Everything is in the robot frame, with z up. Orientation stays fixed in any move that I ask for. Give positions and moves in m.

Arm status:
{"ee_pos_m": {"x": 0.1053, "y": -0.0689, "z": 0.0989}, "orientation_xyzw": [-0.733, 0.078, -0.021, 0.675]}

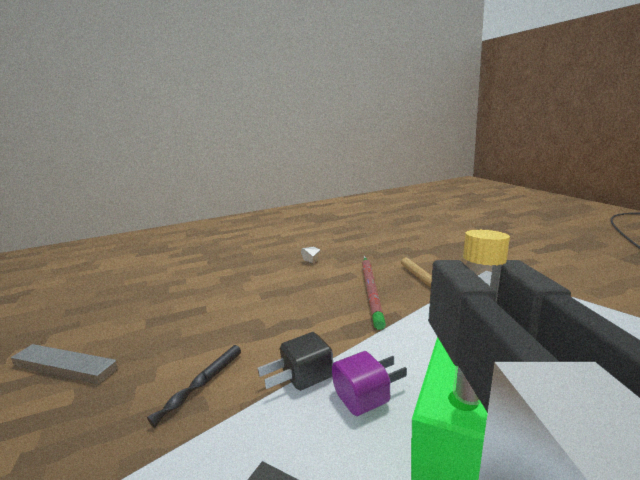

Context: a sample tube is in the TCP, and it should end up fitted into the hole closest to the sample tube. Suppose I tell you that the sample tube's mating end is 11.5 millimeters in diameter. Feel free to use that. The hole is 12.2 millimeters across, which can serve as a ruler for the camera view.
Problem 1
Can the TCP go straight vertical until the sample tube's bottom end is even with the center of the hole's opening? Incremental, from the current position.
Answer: {"x": 0.0000, "y": 0.0000, "z": -0.0085}

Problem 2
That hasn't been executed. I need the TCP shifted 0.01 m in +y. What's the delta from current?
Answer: {"x": 0.0000, "y": 0.0100, "z": 0.0000}

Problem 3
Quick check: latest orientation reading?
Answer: [-0.733, 0.078, -0.021, 0.675]
